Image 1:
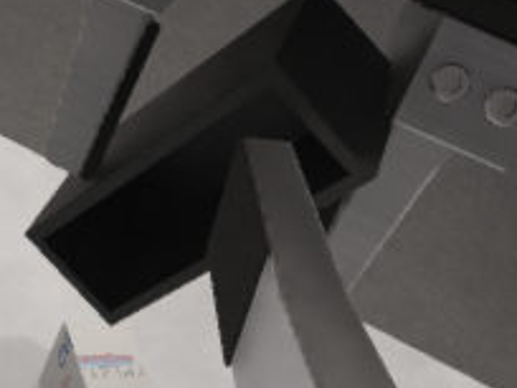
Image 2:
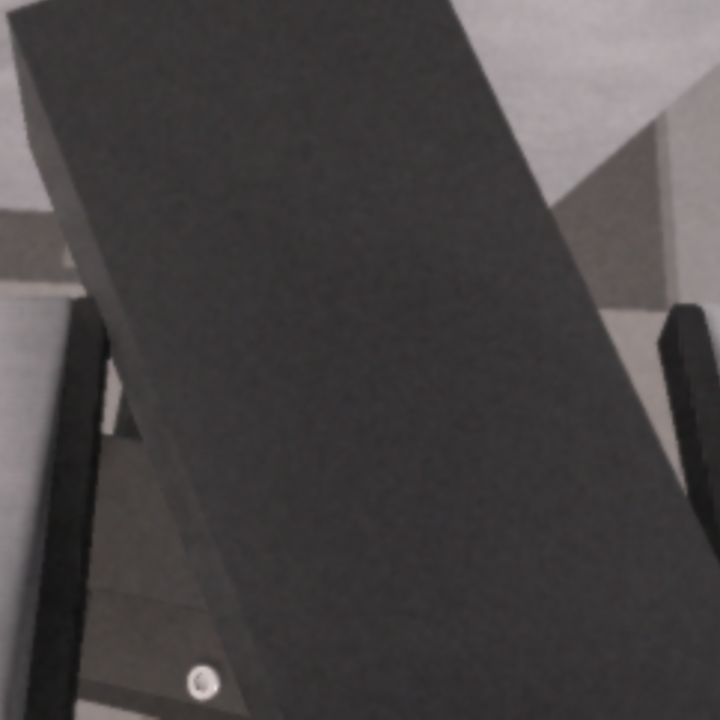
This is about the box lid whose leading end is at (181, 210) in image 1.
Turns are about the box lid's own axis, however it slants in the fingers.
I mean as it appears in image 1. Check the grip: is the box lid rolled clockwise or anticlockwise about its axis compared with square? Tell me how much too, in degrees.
Clockwise, 24°

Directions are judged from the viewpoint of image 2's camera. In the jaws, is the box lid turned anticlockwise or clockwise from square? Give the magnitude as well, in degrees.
Anticlockwise, 24°

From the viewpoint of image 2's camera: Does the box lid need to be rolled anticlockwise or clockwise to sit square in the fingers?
Clockwise

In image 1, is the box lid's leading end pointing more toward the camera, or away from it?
Toward
